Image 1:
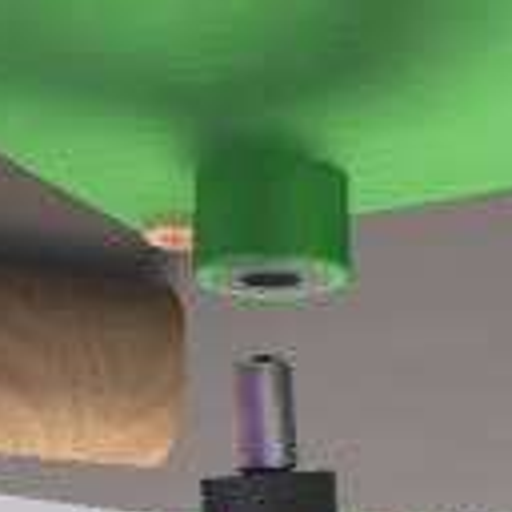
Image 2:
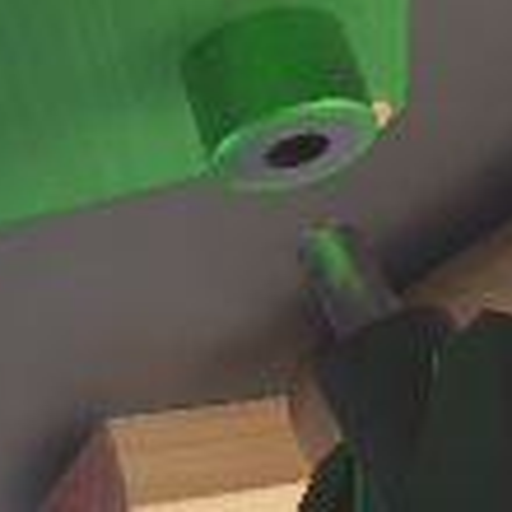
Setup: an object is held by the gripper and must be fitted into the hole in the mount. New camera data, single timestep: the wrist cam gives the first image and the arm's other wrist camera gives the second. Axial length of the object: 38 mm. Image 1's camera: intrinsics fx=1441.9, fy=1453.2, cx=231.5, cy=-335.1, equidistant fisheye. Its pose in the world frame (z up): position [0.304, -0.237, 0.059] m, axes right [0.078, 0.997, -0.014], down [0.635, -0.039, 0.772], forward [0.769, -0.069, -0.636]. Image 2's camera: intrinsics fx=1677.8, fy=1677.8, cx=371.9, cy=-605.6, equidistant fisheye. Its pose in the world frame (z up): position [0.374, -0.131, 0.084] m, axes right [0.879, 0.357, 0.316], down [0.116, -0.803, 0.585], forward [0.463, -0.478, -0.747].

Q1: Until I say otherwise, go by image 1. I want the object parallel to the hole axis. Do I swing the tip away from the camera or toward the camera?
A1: away

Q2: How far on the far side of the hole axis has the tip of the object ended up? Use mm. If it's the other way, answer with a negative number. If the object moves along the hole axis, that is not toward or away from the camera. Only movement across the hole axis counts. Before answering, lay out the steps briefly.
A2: Image 1: tip at (259, 357), hole at (271, 279)
Image 2: tip at (322, 232), hole at (296, 150)
Let g be the gap along the axis, d the offset away from image 1's camera, and s the offset to the right in image 1
s ≈ -1.0 mm
In image 1 it looks 7.2 mm out along the axis: 0.96 g + 0.26 d = 7.2
In image 2 it looks -0.3 mm across the axis (right is positive): 0.85 d + 0.52 s = -0.3
Solving: g = 7.4 mm, d = 0.3 mm
Answer: 0.3

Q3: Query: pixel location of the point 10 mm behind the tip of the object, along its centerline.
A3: (266, 465)

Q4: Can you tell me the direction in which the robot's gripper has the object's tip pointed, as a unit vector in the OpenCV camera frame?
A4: [-0.06, -0.83, 0.56]

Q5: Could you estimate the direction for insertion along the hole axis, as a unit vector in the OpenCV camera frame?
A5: [0.01, -0.77, 0.64]

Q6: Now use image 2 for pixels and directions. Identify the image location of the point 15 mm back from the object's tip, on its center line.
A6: (404, 386)

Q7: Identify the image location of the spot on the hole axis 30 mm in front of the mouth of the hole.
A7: (417, 478)

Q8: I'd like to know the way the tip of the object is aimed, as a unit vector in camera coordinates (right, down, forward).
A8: [-0.43, -0.54, 0.73]

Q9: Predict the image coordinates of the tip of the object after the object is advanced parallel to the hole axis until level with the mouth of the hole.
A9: (295, 156)

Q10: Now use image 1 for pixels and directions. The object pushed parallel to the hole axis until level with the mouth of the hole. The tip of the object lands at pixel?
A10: (260, 280)
